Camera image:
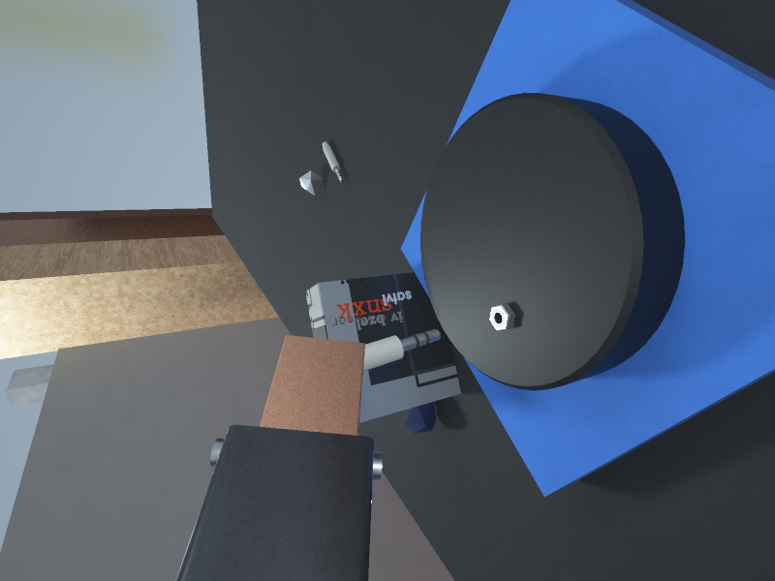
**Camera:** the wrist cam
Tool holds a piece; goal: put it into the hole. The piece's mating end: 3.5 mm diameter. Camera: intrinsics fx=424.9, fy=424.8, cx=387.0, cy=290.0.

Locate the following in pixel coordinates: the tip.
(438, 333)
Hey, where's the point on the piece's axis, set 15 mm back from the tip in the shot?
(394, 348)
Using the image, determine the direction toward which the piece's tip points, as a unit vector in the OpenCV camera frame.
[0.88, -0.23, 0.42]
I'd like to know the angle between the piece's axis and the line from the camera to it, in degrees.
60.3 degrees
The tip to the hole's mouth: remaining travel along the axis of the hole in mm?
26 mm
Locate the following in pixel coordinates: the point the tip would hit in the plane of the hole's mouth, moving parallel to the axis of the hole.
(503, 320)
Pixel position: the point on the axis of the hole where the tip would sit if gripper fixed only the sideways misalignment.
(433, 330)
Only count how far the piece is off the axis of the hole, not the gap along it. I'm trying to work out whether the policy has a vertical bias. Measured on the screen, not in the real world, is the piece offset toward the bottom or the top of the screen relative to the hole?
Bottom
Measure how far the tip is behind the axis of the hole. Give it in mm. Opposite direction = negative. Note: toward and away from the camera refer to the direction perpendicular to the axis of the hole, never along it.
-2
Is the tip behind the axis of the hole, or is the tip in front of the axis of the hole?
in front
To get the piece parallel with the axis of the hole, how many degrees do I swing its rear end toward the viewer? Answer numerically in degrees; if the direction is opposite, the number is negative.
4.1
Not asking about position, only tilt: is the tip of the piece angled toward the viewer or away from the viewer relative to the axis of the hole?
toward
